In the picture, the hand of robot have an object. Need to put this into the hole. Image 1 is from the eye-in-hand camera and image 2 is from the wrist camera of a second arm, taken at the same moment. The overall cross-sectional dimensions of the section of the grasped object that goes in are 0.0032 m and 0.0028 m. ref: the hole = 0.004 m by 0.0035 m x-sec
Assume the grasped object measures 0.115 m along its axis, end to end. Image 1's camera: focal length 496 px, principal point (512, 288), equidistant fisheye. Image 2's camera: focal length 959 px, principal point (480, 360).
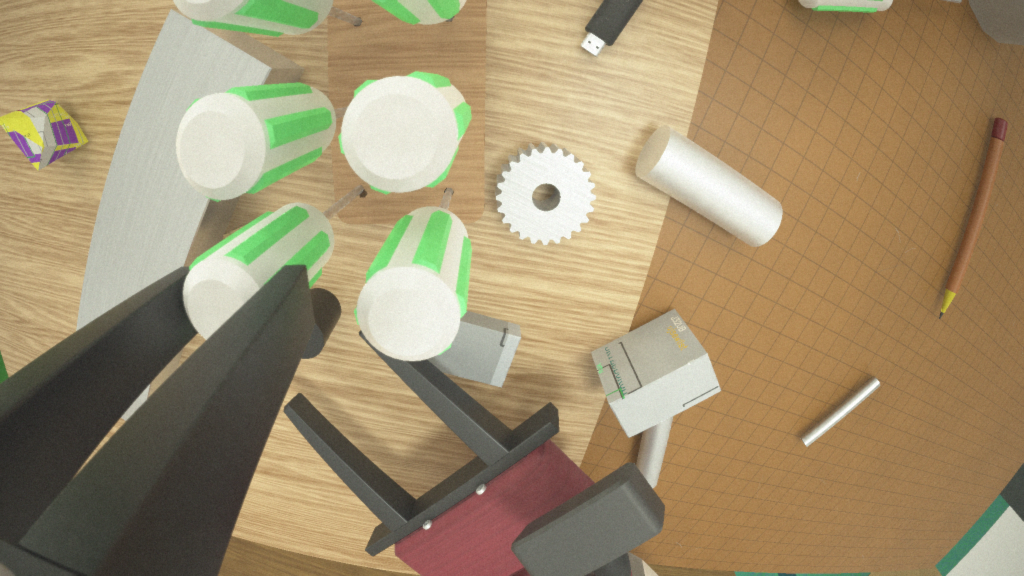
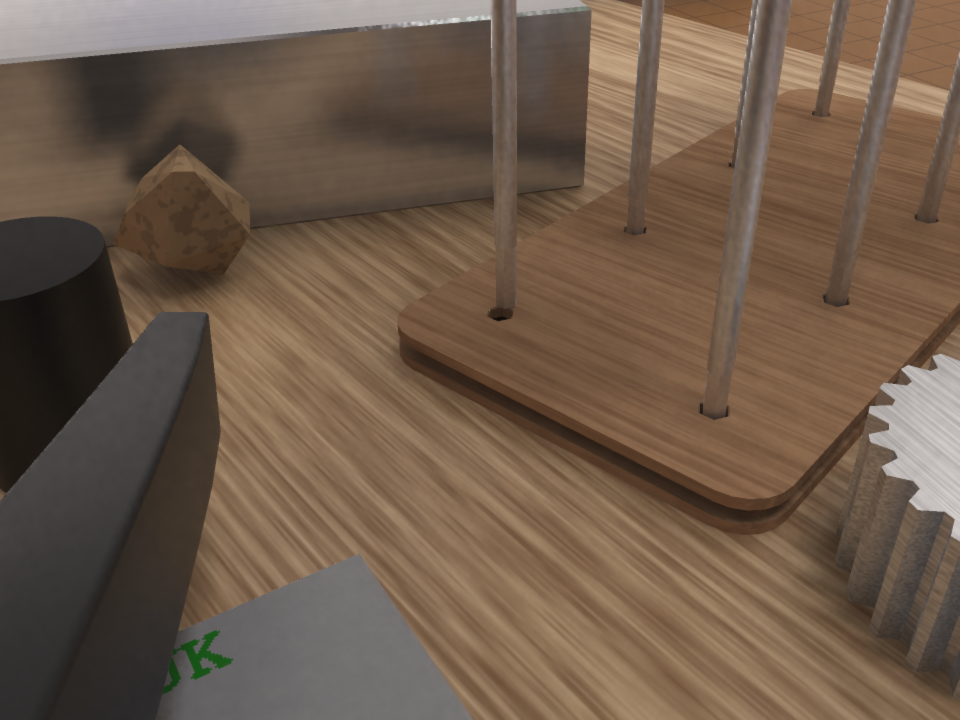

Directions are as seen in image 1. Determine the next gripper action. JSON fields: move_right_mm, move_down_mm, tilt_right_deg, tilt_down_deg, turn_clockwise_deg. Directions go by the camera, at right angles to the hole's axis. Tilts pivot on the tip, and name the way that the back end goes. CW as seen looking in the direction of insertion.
{"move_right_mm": 0.7, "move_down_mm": 2.2, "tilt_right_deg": 1, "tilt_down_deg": 1, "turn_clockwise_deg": 0}
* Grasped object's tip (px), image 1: (360, 188)
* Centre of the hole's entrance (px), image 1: (362, 193)
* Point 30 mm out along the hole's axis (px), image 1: (342, 213)
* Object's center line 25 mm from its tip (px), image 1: (342, 202)
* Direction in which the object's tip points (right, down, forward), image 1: [-0.03, -0.39, 0.92]
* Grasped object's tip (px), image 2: (506, 304)
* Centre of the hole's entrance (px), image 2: (500, 313)
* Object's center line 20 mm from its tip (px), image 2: (505, 177)
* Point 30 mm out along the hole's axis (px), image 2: (498, 114)
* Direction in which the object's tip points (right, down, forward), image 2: [0.02, 0.83, 0.56]
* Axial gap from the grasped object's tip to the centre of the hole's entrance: 0.2 mm
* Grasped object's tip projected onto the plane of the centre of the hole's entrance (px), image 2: (506, 305)
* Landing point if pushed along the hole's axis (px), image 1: (360, 188)
